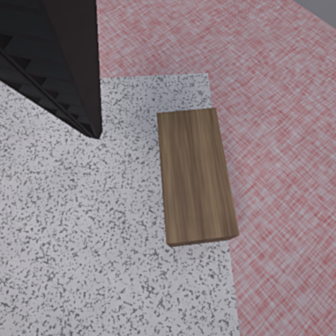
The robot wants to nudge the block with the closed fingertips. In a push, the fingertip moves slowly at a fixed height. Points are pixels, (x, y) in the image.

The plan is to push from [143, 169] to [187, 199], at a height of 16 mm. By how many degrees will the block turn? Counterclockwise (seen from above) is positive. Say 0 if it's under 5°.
20

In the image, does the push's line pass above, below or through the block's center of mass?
Below it

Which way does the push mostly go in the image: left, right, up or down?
right
